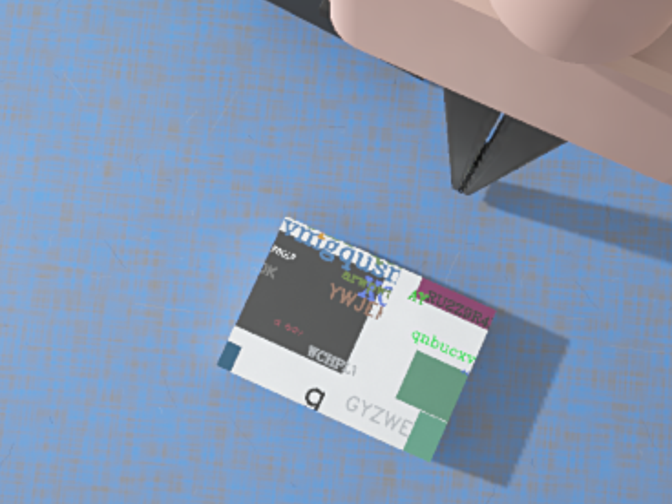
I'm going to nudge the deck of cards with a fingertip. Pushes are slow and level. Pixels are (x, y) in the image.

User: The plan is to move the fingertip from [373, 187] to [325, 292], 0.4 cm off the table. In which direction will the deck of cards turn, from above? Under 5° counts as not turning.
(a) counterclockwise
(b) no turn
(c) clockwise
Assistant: a

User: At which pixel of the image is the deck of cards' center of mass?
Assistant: [356, 339]
